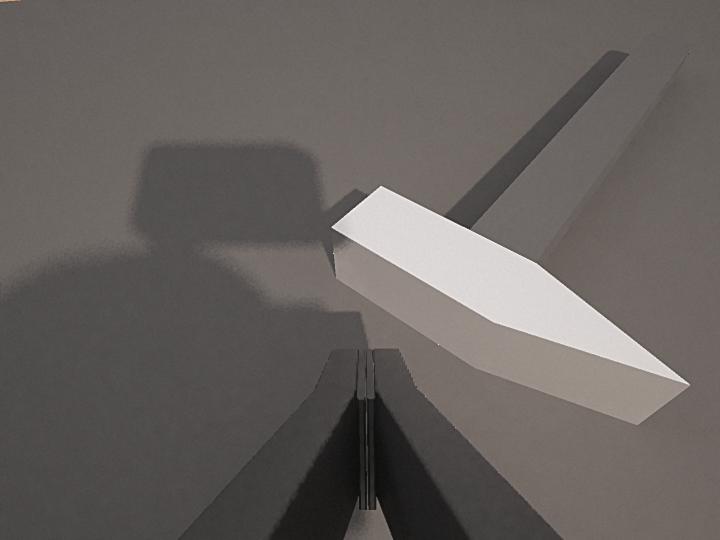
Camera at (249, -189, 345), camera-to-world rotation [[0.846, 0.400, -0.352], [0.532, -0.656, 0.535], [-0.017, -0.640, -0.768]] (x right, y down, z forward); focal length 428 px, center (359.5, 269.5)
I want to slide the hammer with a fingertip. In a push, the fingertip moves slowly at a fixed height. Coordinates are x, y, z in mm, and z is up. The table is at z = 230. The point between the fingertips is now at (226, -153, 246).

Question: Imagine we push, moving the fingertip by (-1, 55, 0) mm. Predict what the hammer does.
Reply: It slides, and turns clockwise by about 5° (seen from above).
